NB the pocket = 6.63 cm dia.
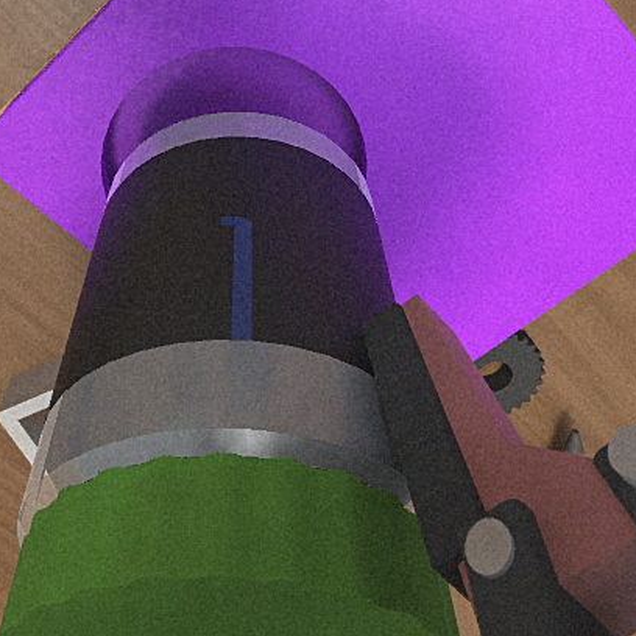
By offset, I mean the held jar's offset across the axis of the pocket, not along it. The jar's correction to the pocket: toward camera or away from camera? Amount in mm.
Toward camera, 1.7 mm.
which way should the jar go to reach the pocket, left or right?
left
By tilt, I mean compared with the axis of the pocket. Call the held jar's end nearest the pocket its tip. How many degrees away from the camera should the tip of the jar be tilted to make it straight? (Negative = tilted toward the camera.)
11°
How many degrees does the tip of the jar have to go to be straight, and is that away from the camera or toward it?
11°, away from the camera
